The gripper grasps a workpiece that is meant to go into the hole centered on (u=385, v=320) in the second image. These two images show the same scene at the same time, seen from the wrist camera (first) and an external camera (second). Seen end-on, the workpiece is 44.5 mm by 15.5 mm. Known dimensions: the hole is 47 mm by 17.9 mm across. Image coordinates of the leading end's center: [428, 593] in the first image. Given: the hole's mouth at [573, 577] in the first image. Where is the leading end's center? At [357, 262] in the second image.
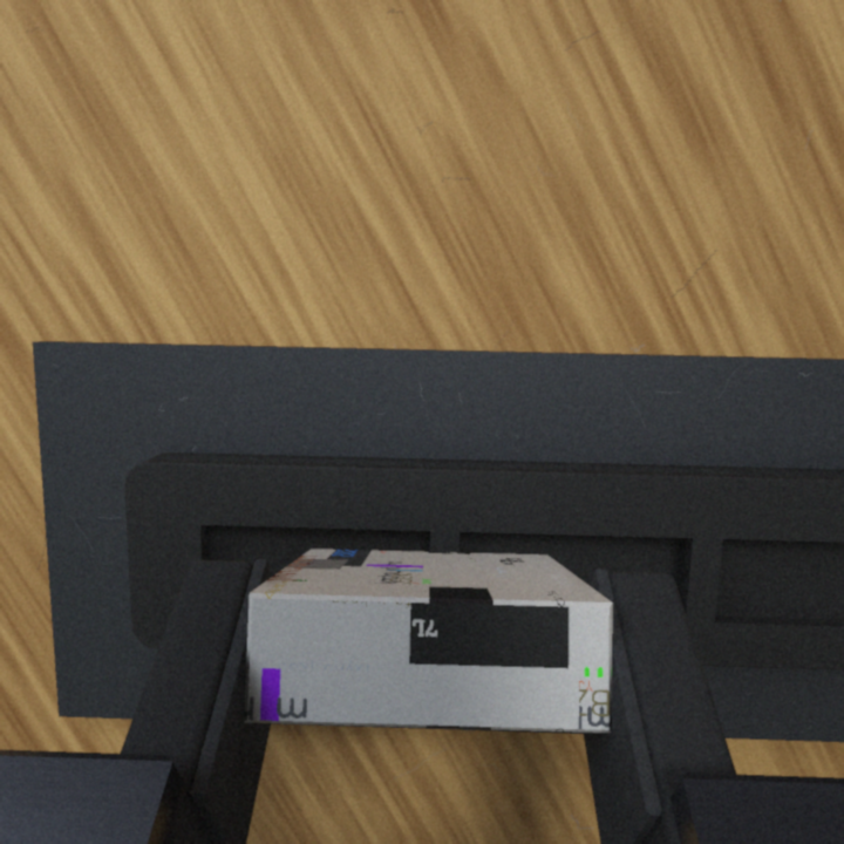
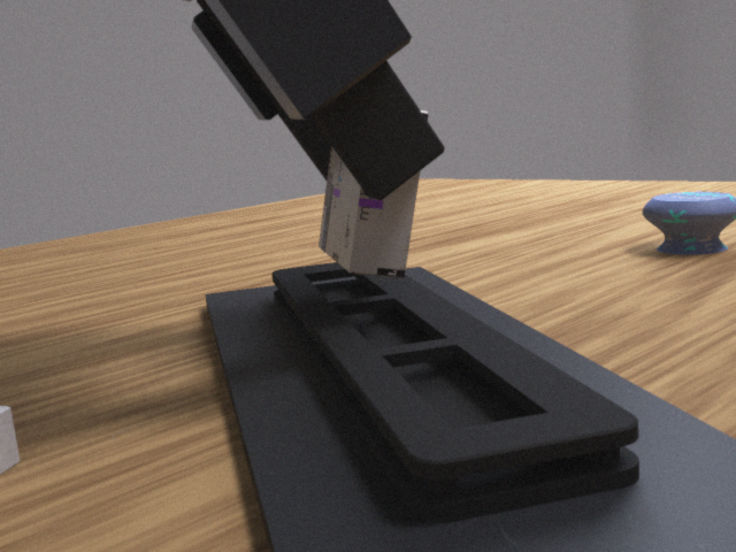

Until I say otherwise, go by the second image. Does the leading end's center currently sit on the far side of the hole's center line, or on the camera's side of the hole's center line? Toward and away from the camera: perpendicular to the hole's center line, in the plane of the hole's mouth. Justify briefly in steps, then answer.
The second image: leading end at [357, 262], hole at [385, 320]
The first image: leading end at [428, 593], hole at [573, 577]
Let g be the gap along the axis, d the offset away from the second image's camera, and s the offset to the right in the second image
s ≈ -6.4 mm
In the second image it looks 17.7 mm out along the axis: 0.97 g + 0.25 d = 17.7
In the first image it looks -25.5 mm across the axis (right is positive): -0.73 d + 0.68 s = -25.5
Solving: g = 10.8 mm, d = 29.0 mm
Answer: far side
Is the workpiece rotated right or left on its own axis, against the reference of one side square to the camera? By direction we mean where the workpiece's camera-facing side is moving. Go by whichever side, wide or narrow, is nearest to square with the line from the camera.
right
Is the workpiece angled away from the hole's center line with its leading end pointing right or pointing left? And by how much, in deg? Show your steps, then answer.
Leading end at [357, 262]
10 mm back along its center line: [362, 228]
If it were straight, that would be at [354, 228]
The difference has a component of 7.5 px right
At about 3.44 px/mm, that's 7.5 / 3.44 = 2.2 mm
Its tail end leans asin(2.2 / 10) = 13° that way, so its leading end points left
Answer: 13 degrees left
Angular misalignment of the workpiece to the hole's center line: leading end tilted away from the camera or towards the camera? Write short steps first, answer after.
If it were straight, the workpiece would be seen about 79° from end-on
It's seen about 82° from end-on
Its tail end leans 82 - 79 = 3° away from the camera, so its leading end points towards the camera
Answer: towards
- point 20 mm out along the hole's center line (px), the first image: [596, 621]
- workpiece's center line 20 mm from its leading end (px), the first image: [428, 617]
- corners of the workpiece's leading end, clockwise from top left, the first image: [314, 551], [544, 557], [543, 635], [312, 628]
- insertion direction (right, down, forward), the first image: [0.02, -0.15, 0.99]
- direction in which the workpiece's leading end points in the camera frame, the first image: [0.01, 0.07, 1.00]
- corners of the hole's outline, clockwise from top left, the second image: [334, 306], [394, 298], [448, 338], [375, 349]
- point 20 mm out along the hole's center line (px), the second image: [379, 245]
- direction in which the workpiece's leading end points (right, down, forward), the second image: [-0.14, 0.98, 0.15]
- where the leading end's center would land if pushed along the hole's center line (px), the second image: [360, 297]
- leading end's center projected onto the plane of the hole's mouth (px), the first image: [428, 571]
